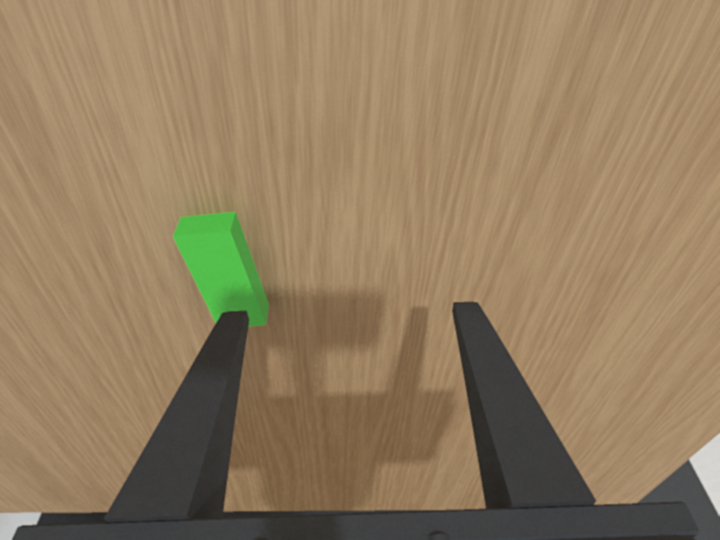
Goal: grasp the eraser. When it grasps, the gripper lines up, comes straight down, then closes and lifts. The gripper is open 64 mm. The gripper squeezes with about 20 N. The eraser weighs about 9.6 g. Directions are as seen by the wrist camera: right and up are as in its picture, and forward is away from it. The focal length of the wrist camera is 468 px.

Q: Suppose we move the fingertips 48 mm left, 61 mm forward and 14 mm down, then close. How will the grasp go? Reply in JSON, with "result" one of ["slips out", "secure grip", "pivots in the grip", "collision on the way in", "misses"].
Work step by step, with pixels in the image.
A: Open fingertips: [172, 332] and [316, 326]
Their height above the table: 7 mm
Way in: clear.
Between the pads: nothing. They close 4 mm to the side of it.
Answer: {"result": "misses"}
